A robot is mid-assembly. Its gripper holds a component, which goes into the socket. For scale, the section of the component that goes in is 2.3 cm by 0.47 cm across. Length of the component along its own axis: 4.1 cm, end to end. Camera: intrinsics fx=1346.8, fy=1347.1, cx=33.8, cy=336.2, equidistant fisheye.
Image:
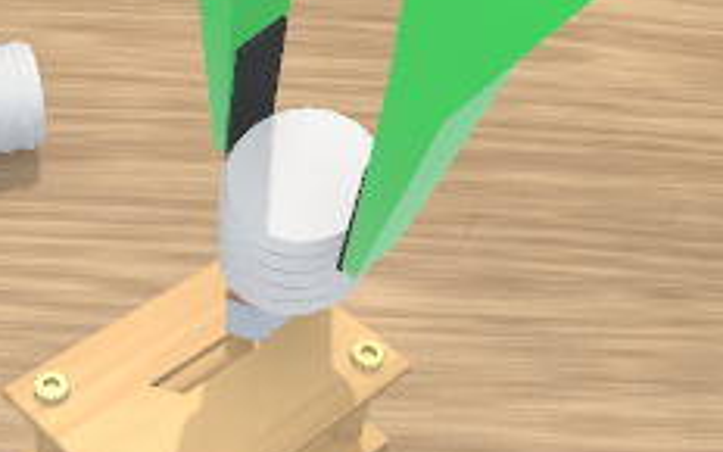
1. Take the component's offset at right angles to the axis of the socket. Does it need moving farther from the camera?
No.

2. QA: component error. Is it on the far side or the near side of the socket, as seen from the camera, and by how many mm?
Far side, 12.2 mm

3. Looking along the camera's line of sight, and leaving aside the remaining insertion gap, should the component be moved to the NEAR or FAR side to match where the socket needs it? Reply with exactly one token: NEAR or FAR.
NEAR

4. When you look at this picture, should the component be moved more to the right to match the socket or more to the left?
left

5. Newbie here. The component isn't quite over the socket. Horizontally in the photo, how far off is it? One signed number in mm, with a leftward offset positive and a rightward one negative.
-10.3 mm

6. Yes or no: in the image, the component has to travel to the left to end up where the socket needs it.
Yes

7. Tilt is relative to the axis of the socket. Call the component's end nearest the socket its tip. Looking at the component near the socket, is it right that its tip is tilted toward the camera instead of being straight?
No

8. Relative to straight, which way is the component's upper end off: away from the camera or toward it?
Its upper end is off toward the camera.

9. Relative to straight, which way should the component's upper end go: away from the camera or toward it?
Its upper end should go away from the camera.

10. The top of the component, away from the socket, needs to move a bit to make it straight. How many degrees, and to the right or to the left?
2° to the right

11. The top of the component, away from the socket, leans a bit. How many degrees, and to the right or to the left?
2° to the left

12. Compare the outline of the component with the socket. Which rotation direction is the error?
Clockwise

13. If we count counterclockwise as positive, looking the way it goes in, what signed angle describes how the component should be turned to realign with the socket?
3°

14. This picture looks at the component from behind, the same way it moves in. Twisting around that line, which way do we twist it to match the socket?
Counterclockwise.
